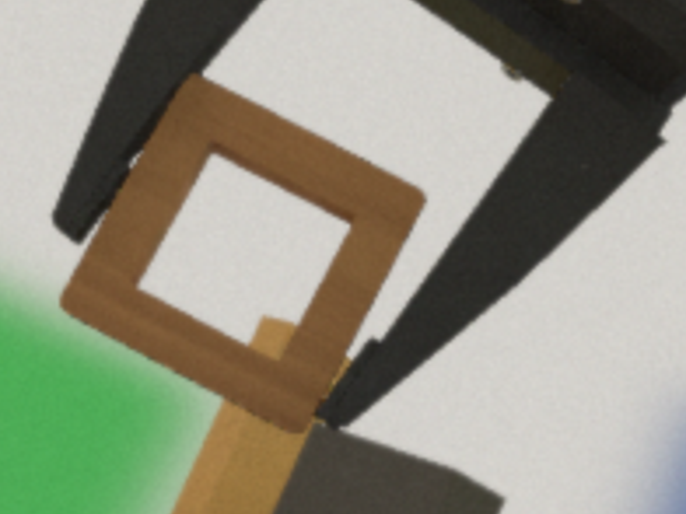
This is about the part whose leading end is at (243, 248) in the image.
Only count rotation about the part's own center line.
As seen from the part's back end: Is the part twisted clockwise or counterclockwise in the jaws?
Clockwise
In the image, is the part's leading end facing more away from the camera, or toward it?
Toward
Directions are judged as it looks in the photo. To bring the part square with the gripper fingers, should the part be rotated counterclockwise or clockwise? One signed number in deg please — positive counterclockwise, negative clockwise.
-8
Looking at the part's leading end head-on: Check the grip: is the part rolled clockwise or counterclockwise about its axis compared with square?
Counterclockwise
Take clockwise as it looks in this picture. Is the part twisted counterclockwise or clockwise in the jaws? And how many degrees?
Counterclockwise, 8°
